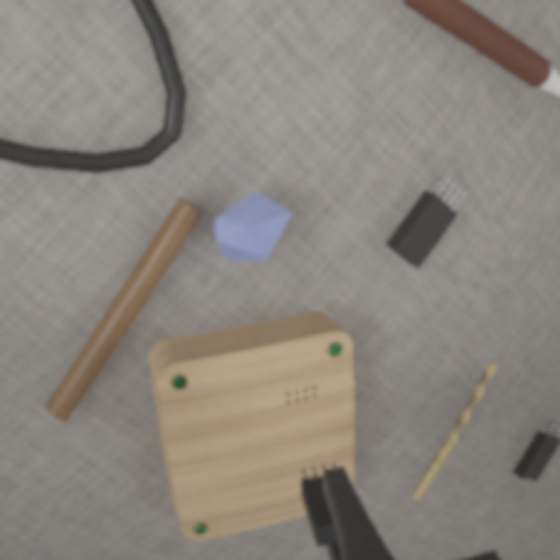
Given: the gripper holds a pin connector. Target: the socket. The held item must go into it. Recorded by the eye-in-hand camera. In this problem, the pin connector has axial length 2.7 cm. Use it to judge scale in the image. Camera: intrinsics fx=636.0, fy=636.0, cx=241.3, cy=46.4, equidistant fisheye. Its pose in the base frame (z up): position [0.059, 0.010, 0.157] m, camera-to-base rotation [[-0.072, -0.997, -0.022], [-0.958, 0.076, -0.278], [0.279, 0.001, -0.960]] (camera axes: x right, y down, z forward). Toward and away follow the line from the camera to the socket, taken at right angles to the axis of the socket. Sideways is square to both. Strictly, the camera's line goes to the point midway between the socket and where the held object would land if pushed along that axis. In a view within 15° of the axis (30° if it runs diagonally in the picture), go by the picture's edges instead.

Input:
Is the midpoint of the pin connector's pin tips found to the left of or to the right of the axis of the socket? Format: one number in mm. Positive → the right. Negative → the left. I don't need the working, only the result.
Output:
-8.0

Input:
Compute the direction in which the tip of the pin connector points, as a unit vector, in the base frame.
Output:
[-0.08, -0.19, -0.98]

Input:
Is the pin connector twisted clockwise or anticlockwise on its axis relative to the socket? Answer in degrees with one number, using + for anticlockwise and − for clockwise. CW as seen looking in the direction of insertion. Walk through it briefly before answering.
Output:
Across its tip, its midline runs from (301, 472) to (334, 466)
Matched to the socket, that would run from (301, 472) to (334, 466)
So it's rolled about 0°
Answer: 0

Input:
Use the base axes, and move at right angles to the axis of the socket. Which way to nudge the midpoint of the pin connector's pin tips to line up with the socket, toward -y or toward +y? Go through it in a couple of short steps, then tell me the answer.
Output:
Move to the right ≈ 8.0 mm, along [0.43, -0.90, 0.00]
Move away from the viewer ≈ -7.9 mm, along [-0.90, -0.43, 0.00]
y: 8.0 × -0.9 + -7.9 × -0.43 = -3.8 mm
Answer: -y

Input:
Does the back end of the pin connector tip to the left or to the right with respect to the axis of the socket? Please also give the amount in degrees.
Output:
Unclear from this view: probably between 27 degrees left and 4 degrees right. I'd look again from closer, or from another side.

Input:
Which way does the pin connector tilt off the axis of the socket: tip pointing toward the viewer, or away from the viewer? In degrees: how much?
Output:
Can't tell exactly from this view: probably between 4 degrees toward and 27 degrees away. A closer look or another angle would help.

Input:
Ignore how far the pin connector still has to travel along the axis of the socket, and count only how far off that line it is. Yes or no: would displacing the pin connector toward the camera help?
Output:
Yes

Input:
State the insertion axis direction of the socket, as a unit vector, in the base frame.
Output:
[0.00, 0.00, -1.00]

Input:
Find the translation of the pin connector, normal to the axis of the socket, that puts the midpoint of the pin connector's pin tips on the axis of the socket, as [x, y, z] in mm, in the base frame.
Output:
[10.6, -3.8, 0.0]

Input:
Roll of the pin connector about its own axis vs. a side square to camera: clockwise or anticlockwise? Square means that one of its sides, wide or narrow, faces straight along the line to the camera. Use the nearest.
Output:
clockwise

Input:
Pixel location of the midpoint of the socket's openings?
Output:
(301, 395)

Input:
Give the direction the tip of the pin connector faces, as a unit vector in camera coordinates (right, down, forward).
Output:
[-0.09, 0.06, 0.99]

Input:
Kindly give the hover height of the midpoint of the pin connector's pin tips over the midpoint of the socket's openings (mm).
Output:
20.4 mm

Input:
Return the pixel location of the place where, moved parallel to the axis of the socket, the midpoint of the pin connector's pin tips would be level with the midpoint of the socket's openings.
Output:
(290, 429)
